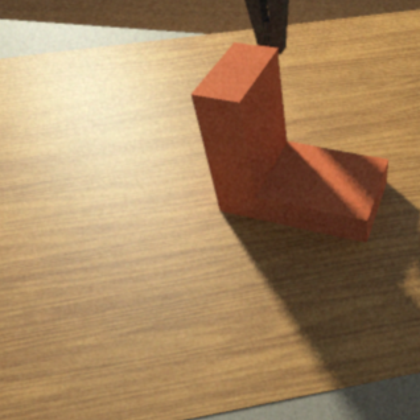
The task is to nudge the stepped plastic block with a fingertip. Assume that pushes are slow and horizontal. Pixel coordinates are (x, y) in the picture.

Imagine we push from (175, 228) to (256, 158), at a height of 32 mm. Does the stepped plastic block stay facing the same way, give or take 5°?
Yes
